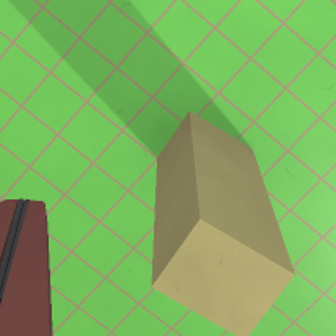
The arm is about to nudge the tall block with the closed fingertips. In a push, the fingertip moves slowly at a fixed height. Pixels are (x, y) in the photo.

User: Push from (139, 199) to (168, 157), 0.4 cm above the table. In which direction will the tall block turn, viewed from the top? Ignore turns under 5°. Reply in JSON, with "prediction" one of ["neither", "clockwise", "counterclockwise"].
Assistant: {"prediction": "clockwise"}
